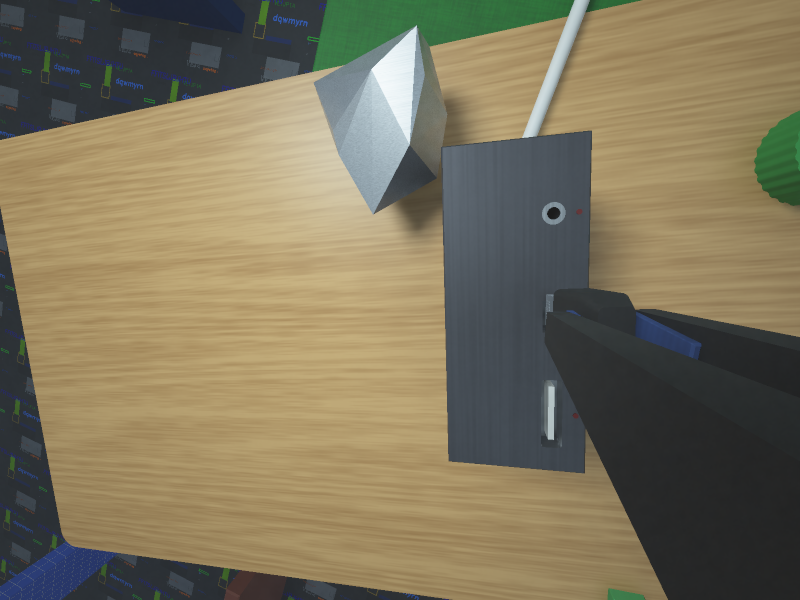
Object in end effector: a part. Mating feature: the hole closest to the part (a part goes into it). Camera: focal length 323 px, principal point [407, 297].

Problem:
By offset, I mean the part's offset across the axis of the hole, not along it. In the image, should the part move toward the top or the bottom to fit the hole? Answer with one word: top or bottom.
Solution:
bottom
